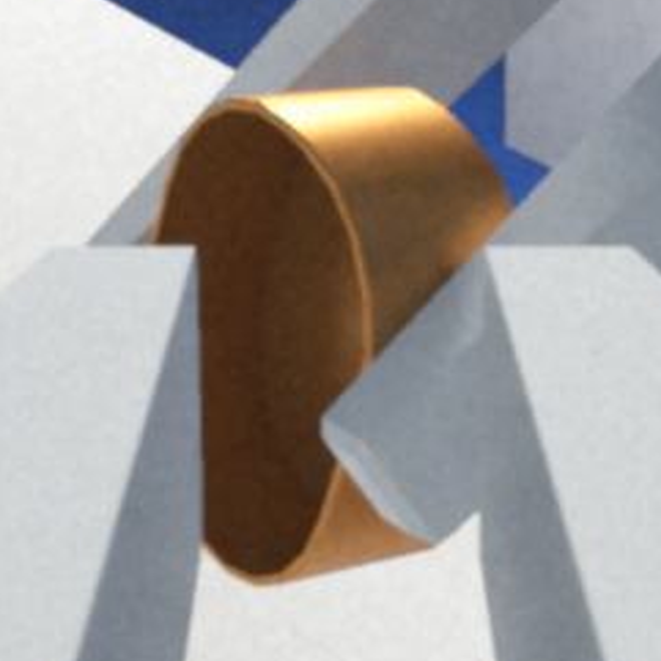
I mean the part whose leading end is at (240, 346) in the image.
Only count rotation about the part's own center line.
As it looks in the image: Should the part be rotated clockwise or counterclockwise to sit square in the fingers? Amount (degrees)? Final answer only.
counterclockwise, 18 deg
